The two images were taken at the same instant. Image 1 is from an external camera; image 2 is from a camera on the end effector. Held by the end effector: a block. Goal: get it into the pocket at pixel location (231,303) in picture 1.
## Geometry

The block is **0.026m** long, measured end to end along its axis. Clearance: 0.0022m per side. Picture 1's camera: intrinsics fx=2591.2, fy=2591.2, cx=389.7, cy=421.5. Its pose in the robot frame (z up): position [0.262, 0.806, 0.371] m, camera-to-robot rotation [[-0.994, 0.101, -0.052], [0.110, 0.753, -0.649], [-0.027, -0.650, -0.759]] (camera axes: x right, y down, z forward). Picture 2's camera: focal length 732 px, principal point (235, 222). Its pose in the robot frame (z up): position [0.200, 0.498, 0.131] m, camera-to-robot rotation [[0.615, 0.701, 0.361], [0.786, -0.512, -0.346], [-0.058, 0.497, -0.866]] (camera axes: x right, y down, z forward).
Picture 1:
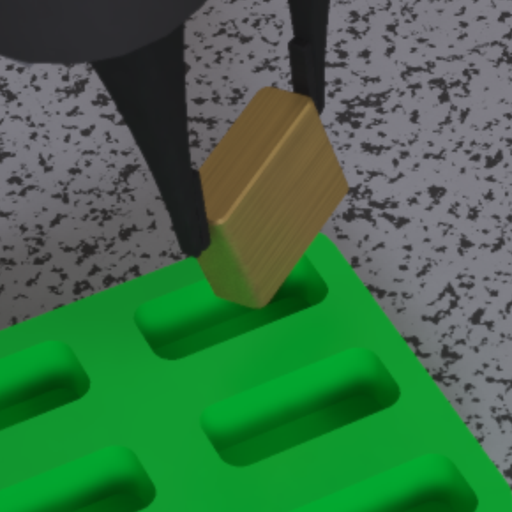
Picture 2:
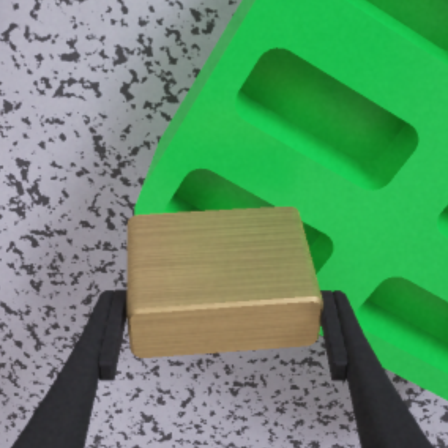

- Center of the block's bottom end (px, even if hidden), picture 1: (282, 240)
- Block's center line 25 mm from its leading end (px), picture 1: (243, 156)
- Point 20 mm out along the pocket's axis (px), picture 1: (223, 234)
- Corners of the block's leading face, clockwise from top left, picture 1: (302, 174), (350, 187), (262, 310), (214, 294)
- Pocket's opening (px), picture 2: (249, 231)
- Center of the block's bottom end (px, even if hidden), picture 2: (214, 233)
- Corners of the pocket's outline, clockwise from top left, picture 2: (194, 161), (341, 242), (299, 295), (157, 220)
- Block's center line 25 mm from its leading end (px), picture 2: (225, 325)
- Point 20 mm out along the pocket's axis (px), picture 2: (245, 280)
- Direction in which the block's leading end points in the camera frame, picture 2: [-0.11, -0.65, 0.75]
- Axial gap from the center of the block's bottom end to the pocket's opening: 17 mm
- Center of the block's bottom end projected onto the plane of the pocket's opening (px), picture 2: (220, 194)
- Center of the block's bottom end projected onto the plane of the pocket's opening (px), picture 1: (287, 299)

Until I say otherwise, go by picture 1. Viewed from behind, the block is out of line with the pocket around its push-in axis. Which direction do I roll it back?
Clockwise

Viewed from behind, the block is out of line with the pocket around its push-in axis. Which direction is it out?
Counterclockwise

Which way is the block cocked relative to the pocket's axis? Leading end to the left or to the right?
Right

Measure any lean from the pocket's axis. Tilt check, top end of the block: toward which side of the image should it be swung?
Right

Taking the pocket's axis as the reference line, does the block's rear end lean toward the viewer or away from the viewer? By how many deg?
Toward, 1°

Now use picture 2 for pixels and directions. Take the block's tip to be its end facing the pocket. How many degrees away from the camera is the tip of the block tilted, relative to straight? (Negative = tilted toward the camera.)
-10°

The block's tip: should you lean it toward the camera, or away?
away
